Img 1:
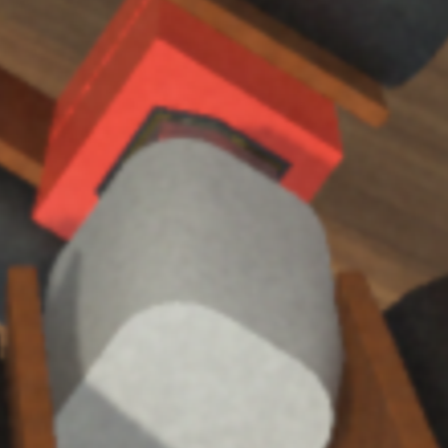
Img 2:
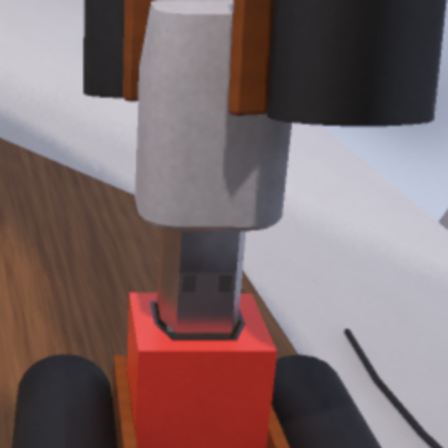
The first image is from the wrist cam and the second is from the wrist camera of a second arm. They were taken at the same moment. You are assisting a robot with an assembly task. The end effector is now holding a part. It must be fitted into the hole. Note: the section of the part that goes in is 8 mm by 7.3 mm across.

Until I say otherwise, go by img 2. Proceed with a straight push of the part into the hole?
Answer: Yes. It's lined up and straight, so push it straight in.
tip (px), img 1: (186, 188)
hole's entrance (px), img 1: (185, 187)
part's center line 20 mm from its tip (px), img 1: (185, 330)
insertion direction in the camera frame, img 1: [0.14, -0.29, 0.95]
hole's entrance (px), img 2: (198, 320)
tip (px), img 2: (198, 318)
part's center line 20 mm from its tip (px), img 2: (211, 131)
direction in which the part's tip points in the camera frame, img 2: [-0.01, 0.92, 0.38]
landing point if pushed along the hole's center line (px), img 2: (198, 320)
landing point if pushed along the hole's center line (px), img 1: (186, 187)
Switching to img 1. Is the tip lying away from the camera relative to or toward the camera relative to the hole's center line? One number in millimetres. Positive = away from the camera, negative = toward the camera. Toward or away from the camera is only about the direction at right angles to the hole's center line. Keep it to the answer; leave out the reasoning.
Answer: 0.0
